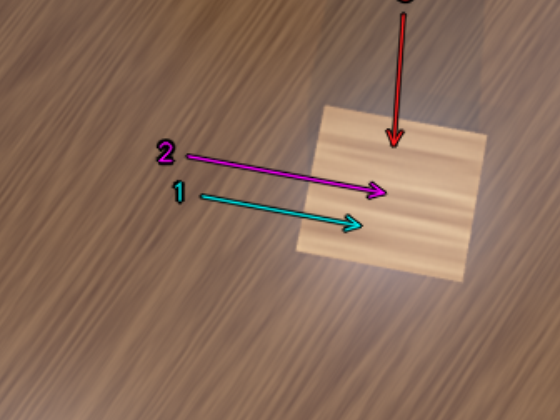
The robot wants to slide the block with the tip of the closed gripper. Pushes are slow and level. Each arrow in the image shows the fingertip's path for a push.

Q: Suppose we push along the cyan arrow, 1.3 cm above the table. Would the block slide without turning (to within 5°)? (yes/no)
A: no
